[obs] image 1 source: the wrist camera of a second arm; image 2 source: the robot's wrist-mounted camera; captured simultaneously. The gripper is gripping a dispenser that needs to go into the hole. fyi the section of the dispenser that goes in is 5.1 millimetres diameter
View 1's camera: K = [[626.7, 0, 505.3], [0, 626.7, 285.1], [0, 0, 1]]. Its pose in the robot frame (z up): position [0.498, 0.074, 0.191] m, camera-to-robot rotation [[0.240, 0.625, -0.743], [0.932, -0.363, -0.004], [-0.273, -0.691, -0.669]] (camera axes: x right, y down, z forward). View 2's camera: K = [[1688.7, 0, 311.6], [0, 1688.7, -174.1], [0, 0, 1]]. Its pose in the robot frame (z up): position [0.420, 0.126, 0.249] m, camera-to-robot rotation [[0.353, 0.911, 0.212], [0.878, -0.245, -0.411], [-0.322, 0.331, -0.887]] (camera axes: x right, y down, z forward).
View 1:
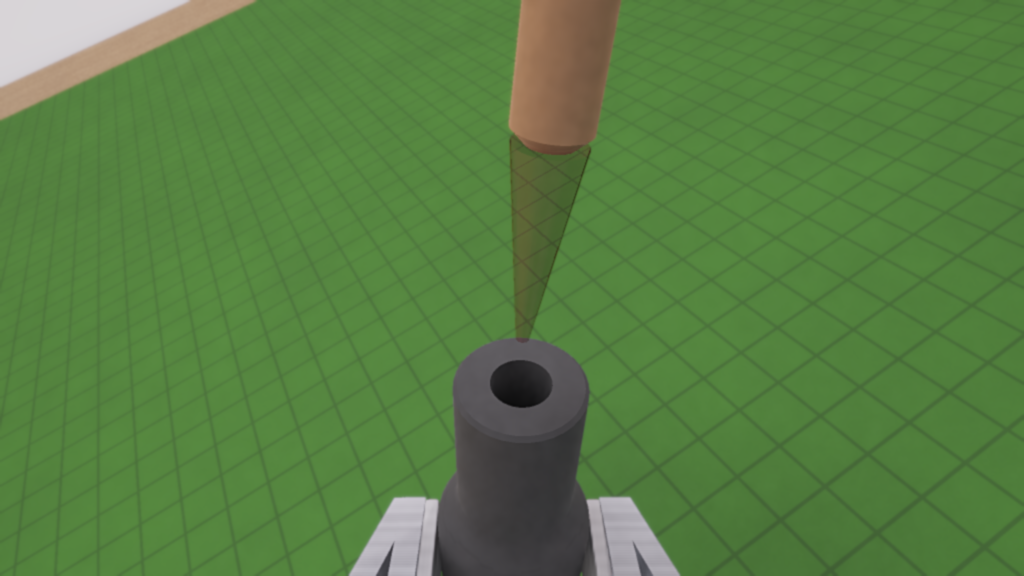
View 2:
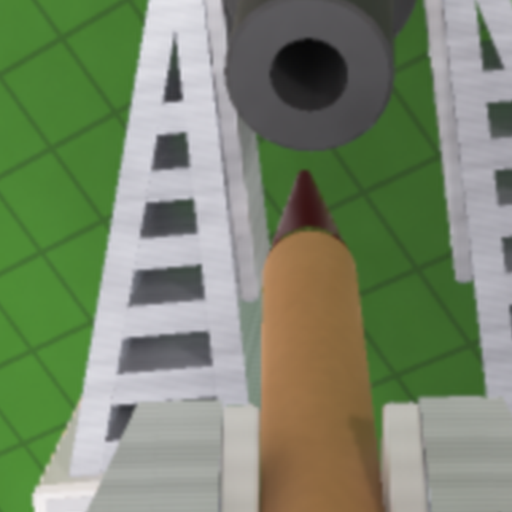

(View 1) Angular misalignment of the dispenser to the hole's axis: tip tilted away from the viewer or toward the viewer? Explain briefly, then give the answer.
Tip at x=522, y=338
20 mm back along its center line: x=560, y=71
If it were straight, that would be at x=536, y=82
The difference has a component of 14.2 px away from the viewer
At about 6.78 px/mm, that's 14.2 / 6.78 = 2.1 mm
Its tail end leans asin(2.1 / 20) = 6° that way, so its tip points toward the viewer
Answer: toward
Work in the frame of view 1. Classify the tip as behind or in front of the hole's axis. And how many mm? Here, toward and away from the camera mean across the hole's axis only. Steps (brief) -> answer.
View 1: tip at x=522, y=338, hole at x=521, y=383
View 2: tip at x=304, y=176, hole at x=308, y=74
Let g be the gap along the axis, d the offset away from view 1's camera, and s the offset to the right in view 1
s ≈ -0.1 mm
In view 1 it looks 3.3 mm out along the axis: 0.66 g + 0.75 d = 3.3
In view 2 it looks 6.8 mm out along the axis: 0.39 g - 0.91 d - 0.15 s = 6.8
Solving: g = 9.1 mm, d = -3.6 mm
Answer: in front, 3.6 mm
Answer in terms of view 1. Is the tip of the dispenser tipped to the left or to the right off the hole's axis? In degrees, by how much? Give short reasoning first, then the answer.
Tip at x=522, y=338
20 mm back along its center line: x=560, y=71
If it were straight, that would be at x=536, y=82
The difference has a component of 24.4 px to the right
At about 17.61 px/mm, that's 24.4 / 17.61 = 1.4 mm
Its tail end leans asin(1.4 / 20) = 4° that way, so its tip points to the left
Answer: left, 4°
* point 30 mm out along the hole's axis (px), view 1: x=540, y=43
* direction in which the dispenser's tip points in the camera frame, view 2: [-0.02, -0.14, 0.99]
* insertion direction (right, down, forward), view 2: [0.04, -0.25, 0.97]
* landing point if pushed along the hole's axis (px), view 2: x=310, y=120
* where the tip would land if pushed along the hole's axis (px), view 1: x=518, y=414
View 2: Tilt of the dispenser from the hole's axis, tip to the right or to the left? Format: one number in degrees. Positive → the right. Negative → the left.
-3
